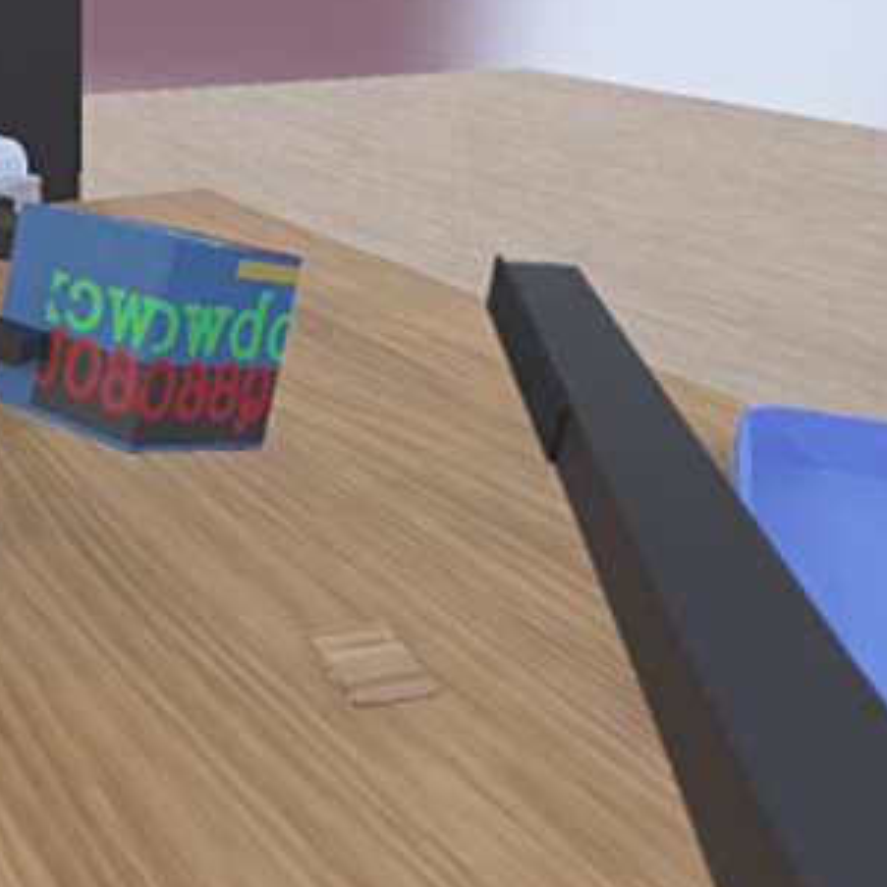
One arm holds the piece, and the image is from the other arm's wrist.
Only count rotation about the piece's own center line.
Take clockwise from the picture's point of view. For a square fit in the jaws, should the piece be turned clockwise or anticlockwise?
Anticlockwise
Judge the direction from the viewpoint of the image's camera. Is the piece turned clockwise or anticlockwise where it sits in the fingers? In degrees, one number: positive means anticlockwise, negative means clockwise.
-16
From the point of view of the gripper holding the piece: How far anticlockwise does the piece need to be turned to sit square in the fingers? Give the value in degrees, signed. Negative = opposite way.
-16
